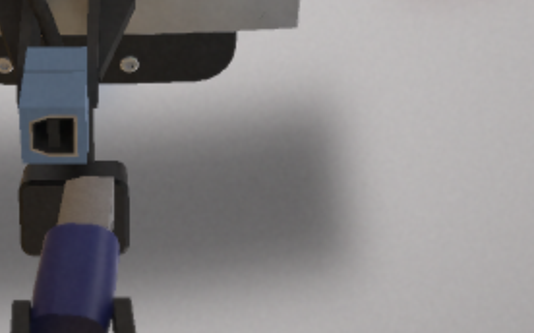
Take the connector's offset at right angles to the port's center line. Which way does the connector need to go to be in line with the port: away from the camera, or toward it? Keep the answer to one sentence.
It needs to go away from the camera.

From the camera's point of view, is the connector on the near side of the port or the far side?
The near side.

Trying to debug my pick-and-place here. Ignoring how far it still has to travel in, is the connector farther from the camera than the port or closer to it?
Closer

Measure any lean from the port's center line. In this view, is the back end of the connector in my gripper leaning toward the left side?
Yes

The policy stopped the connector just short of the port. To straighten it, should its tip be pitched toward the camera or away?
Its tip should be pitched away from the camera.

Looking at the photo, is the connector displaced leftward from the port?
No

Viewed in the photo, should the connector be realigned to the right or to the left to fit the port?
Left

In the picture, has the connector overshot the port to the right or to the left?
It has overshot to the right.
